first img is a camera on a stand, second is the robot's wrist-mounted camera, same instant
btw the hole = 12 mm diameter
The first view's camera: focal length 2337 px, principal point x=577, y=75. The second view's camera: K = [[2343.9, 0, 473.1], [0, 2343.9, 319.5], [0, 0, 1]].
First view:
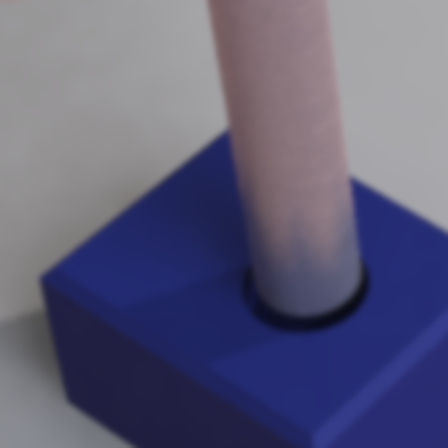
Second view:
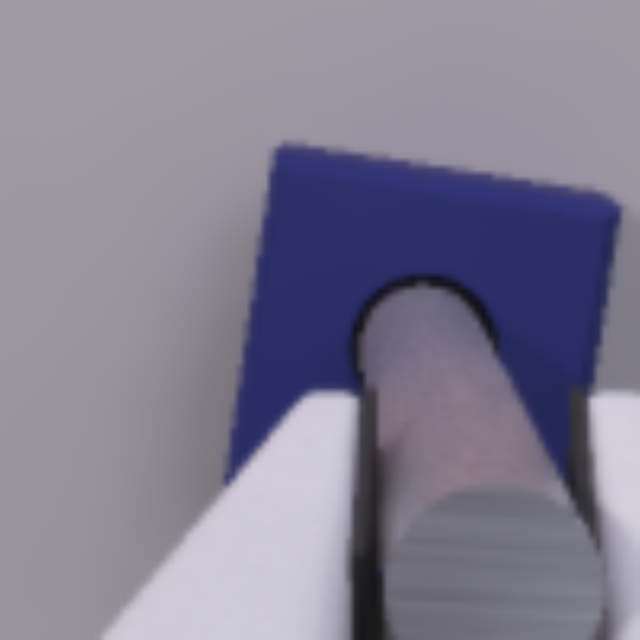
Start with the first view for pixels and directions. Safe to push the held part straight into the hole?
Yes. It's lined up and straight, so guide it straight in.
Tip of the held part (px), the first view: x=308, y=275
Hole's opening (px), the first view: x=306, y=284
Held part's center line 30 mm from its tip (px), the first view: x=273, y=41
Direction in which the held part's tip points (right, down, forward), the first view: [0.02, 0.72, 0.70]
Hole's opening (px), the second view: x=424, y=348
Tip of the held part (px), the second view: x=422, y=347
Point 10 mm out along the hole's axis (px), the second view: x=425, y=365
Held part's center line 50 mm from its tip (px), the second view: x=456, y=459
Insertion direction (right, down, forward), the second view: [-0.03, -0.11, 0.99]
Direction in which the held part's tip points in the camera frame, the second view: [-0.06, -0.12, 0.99]
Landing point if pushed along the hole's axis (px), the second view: x=422, y=345
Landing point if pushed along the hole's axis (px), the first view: x=309, y=285
